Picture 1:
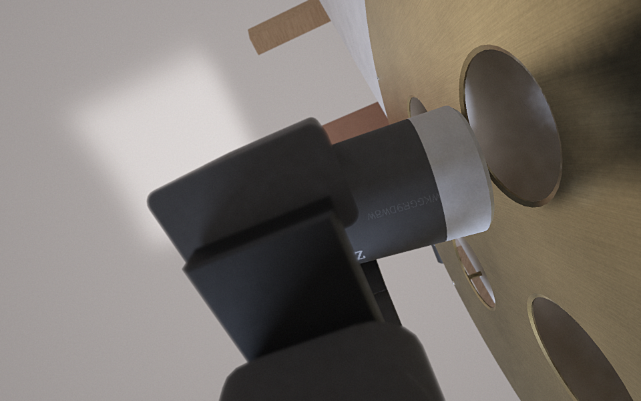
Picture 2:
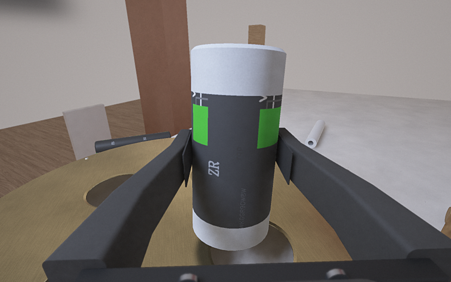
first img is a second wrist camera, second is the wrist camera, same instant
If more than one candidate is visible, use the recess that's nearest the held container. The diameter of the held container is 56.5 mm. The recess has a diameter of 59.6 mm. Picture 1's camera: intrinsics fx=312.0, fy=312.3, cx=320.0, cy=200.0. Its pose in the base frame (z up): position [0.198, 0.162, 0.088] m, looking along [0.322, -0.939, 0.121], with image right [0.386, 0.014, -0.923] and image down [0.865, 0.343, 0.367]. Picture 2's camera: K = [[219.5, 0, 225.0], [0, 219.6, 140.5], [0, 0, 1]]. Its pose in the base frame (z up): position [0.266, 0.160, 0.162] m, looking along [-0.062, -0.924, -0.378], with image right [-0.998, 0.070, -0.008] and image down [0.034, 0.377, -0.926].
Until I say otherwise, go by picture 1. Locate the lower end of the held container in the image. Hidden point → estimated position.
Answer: (466, 167)
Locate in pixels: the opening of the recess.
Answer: (499, 130)
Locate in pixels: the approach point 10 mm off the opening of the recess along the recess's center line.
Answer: (474, 140)
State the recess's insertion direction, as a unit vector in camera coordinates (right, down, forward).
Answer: [0.92, -0.37, -0.12]
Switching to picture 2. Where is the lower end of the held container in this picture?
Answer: (230, 224)
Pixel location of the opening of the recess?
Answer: (251, 246)
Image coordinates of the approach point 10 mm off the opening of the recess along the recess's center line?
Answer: (251, 236)
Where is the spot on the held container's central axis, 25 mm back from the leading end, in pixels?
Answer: (231, 195)
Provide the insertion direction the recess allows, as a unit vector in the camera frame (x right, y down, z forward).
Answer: [0.01, 0.93, 0.38]
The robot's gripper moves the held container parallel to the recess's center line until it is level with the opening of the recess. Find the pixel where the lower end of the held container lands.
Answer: (230, 235)
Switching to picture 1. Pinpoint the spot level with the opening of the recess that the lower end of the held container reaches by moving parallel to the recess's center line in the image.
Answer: (491, 157)
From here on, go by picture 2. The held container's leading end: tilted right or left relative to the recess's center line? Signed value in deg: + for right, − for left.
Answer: -2
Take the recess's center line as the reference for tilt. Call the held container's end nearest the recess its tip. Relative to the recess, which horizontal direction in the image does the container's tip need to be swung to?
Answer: Right
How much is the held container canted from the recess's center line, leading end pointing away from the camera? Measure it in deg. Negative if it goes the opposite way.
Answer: -6
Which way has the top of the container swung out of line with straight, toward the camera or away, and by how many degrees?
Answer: Away from the camera, 6°
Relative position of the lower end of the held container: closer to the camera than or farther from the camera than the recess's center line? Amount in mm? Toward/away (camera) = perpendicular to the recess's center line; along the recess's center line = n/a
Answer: 9.4 mm farther
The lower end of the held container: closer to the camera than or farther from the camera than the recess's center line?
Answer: farther
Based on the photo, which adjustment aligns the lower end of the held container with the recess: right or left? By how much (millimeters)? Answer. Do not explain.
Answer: 16.0 mm right
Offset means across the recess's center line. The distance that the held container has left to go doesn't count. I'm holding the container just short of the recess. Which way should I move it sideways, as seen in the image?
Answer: Right.
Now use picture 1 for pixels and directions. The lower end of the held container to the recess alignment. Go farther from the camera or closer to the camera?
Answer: closer
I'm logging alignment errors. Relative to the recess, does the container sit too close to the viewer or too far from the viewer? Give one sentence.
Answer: It sits too far from the viewer.
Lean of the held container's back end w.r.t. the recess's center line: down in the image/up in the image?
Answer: up
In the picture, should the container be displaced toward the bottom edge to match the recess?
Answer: No
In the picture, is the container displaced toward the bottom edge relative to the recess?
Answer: Yes
